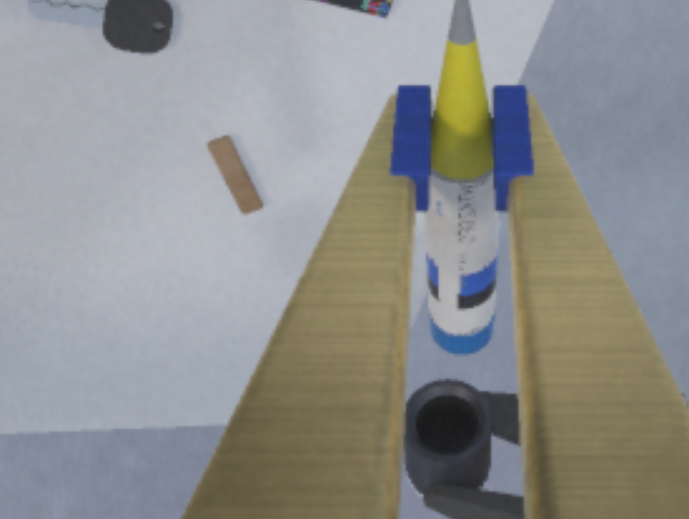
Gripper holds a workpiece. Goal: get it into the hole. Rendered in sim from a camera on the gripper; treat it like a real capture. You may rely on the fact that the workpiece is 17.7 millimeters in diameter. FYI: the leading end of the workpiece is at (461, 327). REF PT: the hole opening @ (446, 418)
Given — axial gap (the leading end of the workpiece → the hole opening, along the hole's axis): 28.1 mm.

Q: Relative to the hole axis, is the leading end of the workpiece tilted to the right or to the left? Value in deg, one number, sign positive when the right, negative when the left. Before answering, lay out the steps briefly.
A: Leading end at (461, 327)
50 mm back along its center line: (461, 213)
If it were straight, that would be at (460, 193)
The difference has a component of 0.5 px to the right
At about 4.26 px/mm, that's 0.5 / 4.26 = 0.1 mm
Its back end leans asin(0.1 / 50) = 0° that way
=> 0
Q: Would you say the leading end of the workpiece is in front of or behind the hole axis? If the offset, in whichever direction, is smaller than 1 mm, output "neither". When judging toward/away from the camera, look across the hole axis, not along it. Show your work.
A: Leading end at (461, 327), hole at (446, 418)
Gap along the axis ≈ 28.1 mm
Pushed straight in, it lands at (462, 387)
Its miss has a component of 30.8 px away from the viewer
Scale that way ≈ 3.08 px/mm
Offset = 30.8 / 3.08 = 10.0 mm
=> Behind
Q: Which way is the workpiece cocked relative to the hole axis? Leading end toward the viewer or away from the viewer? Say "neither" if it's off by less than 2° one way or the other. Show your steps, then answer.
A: If it were straight, the workpiece would be seen about 38° from end-on
It's seen about 31° from end-on
Its back end leans 38 - 31 = 7° toward the viewer, so its leading end points away from the viewer
=> Away
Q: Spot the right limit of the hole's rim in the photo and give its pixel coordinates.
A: (478, 417)
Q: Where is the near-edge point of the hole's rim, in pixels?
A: (447, 448)
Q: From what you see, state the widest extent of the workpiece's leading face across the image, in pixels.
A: 56 px
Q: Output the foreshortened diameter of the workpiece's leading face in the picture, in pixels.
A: 50 px
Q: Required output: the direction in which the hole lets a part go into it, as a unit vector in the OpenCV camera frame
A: [0.01, 0.80, 0.60]
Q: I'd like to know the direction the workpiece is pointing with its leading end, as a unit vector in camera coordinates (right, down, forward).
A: [0.00, 0.72, 0.69]
